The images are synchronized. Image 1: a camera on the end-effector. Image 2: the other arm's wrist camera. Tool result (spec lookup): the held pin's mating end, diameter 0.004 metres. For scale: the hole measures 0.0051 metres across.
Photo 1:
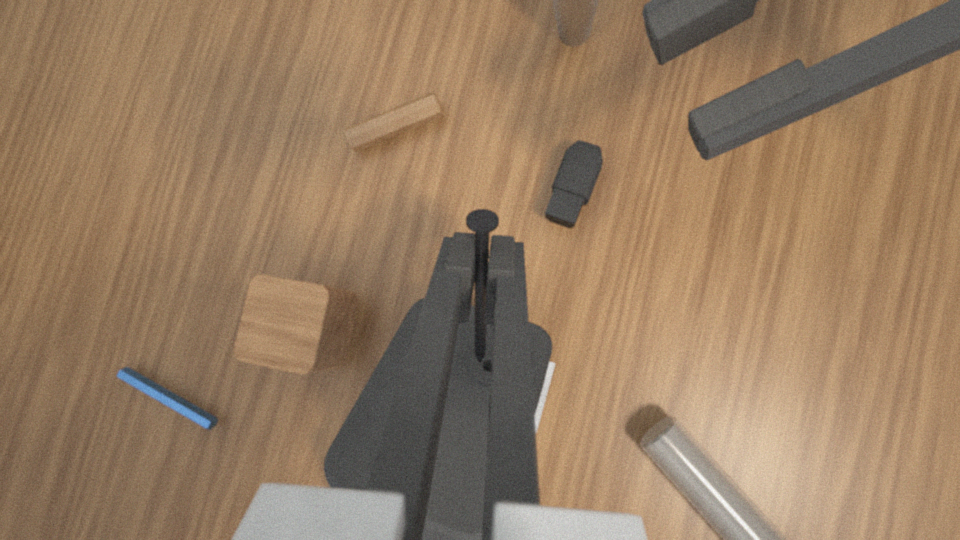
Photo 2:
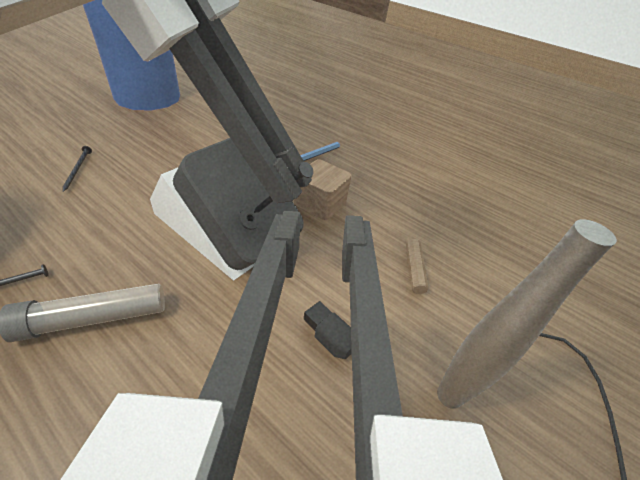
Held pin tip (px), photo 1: [479, 362]
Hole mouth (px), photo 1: [489, 364]
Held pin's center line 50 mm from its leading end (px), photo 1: [481, 267]
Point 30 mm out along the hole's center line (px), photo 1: [493, 314]
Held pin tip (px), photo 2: [254, 212]
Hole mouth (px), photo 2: [250, 217]
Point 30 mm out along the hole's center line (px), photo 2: [269, 202]
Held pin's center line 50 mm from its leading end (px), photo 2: [290, 183]
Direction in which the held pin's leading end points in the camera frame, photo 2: [-0.56, 0.27, 0.78]
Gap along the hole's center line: 2 mm
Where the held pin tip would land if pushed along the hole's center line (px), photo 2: [252, 213]
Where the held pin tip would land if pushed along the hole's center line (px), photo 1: [479, 366]
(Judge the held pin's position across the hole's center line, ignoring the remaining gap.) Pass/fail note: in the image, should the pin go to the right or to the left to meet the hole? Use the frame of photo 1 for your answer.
To the right
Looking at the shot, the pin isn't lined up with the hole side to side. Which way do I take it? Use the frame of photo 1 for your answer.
Right
